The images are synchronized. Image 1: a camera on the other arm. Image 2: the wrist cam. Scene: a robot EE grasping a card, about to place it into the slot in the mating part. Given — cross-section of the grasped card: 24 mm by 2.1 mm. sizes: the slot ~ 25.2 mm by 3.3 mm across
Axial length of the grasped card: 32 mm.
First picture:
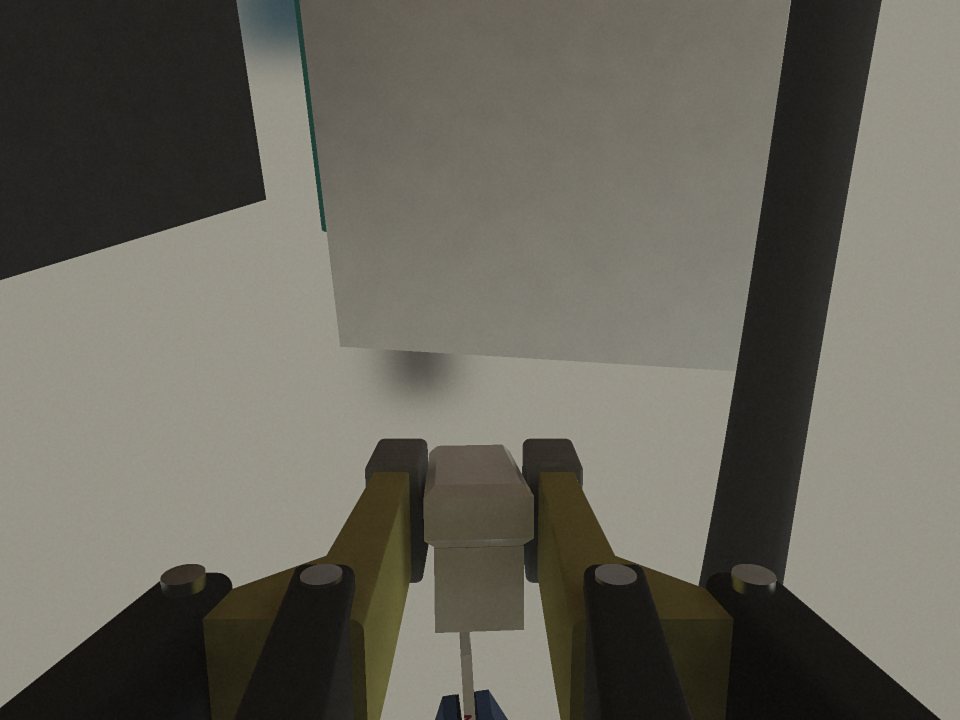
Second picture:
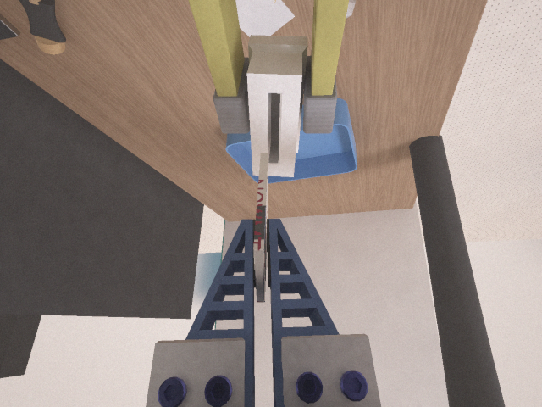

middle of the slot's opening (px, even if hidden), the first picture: (474, 587)
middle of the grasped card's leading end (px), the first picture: (464, 628)
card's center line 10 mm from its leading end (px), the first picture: (467, 676)
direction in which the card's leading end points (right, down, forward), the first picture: [-0.06, -1.00, -0.02]
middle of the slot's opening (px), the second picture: (273, 132)
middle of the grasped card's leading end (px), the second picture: (264, 184)
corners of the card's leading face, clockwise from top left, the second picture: (260, 152), (268, 152), (268, 210), (262, 210)
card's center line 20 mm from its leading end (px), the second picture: (262, 237)
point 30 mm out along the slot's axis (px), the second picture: (265, 207)
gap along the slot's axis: 12 mm
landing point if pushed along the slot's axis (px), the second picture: (268, 157)
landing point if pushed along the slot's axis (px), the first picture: (463, 568)
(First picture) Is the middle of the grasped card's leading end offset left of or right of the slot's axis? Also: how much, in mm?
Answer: 2 mm left
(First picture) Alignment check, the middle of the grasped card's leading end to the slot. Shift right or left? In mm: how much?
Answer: 2 mm right
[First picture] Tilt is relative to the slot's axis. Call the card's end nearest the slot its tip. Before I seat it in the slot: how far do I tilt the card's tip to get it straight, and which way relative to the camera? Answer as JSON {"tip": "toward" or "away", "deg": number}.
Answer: {"tip": "toward", "deg": 2}
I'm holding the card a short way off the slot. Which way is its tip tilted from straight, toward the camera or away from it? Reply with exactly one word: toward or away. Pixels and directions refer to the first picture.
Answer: away
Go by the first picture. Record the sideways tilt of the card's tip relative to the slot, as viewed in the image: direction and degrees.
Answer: Left, 3°
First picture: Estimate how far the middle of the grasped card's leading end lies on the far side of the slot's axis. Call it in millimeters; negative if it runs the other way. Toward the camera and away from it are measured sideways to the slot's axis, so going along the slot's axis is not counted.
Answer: +10
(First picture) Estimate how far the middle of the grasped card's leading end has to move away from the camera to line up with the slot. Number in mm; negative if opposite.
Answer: -10
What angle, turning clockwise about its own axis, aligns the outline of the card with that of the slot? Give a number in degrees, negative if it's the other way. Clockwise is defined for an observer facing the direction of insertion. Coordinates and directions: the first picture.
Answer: 0
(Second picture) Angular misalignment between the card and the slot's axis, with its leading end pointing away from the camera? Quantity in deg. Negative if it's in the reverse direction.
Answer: +2
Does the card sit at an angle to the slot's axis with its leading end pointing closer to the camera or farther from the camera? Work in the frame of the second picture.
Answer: farther
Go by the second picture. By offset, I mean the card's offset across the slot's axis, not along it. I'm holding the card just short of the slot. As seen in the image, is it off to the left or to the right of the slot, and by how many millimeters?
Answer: To the left, 1 mm
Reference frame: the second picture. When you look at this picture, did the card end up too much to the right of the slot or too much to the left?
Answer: left
